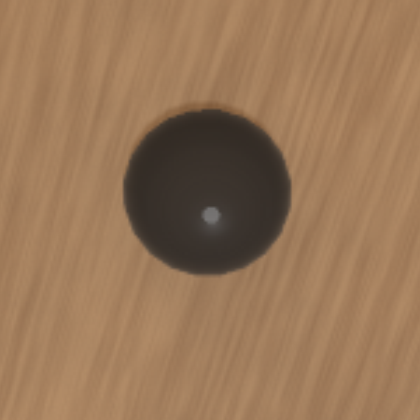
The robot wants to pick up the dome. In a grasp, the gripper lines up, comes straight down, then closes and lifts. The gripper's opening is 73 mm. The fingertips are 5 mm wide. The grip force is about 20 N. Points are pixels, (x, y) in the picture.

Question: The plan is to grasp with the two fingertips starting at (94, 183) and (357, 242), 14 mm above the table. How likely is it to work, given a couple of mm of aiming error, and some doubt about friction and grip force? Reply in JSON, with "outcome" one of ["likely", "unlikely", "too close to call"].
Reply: {"outcome": "too close to call"}
